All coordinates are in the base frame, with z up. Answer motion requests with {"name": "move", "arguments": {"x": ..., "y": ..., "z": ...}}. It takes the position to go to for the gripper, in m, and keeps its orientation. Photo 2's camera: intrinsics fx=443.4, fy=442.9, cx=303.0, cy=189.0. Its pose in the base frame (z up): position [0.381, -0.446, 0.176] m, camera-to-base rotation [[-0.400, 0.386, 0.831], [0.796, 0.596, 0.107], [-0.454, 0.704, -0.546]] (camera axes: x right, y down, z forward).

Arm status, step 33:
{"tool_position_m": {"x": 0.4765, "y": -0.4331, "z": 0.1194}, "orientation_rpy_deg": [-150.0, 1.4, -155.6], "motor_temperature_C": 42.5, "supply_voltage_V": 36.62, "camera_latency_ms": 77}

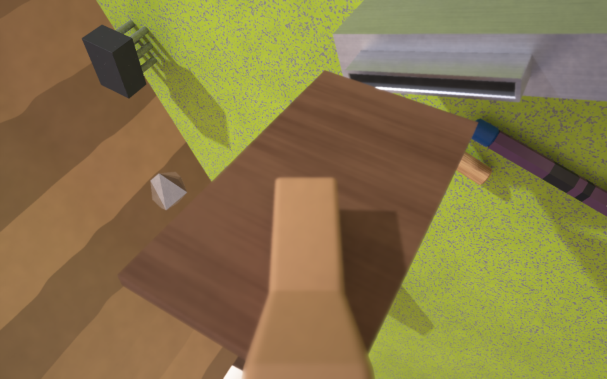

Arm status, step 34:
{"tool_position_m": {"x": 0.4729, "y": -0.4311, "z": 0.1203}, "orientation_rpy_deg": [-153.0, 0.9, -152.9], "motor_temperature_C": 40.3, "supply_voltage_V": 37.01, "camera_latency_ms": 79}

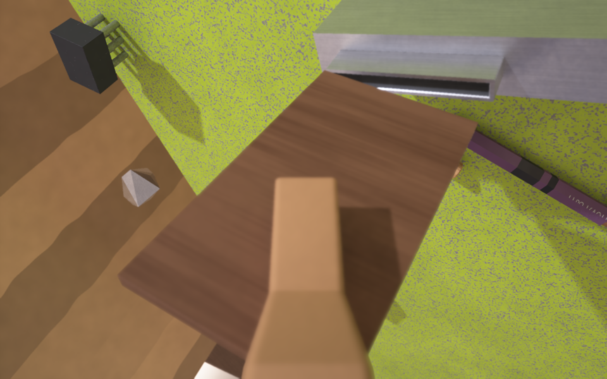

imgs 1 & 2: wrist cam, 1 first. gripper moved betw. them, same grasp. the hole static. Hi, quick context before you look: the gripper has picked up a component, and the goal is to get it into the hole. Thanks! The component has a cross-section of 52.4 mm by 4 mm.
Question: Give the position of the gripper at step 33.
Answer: {"x": 0.4765, "y": -0.4331, "z": 0.1194}

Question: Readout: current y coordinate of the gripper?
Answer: -0.4311 m

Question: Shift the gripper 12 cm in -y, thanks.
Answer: {"name": "move", "arguments": {"x": 0.4729, "y": -0.5511, "z": 0.1203}}

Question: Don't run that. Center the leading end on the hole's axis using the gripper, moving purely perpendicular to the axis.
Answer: {"name": "move", "arguments": {"x": 0.4715, "y": -0.4319, "z": 0.1203}}
